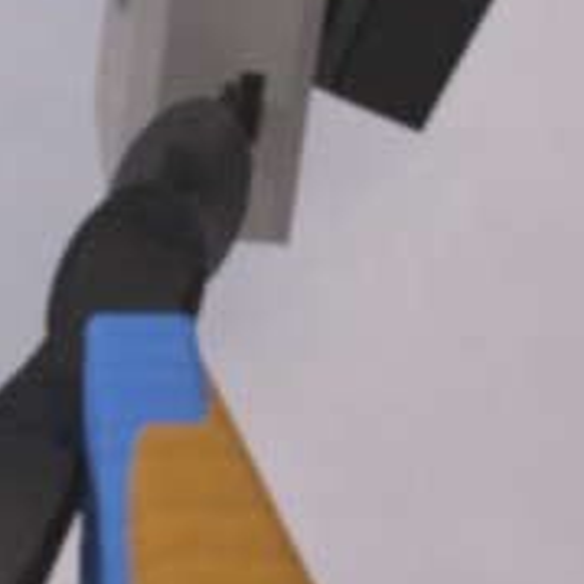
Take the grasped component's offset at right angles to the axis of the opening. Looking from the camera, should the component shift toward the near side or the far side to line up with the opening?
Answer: Far side

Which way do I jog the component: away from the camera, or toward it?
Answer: away

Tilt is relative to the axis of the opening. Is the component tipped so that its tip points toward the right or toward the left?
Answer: Its tip points toward the right.

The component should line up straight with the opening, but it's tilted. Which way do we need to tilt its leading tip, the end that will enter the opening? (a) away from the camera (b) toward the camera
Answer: b

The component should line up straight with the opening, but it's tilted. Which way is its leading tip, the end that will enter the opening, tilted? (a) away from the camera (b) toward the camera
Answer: a

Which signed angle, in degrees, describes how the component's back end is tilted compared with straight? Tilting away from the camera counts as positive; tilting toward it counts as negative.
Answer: -7°

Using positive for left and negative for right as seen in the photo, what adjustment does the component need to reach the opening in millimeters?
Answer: -1.7 mm

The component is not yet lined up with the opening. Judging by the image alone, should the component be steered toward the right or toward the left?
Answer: Toward the right

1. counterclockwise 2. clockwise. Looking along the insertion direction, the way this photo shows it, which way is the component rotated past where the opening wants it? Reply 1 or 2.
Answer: 2
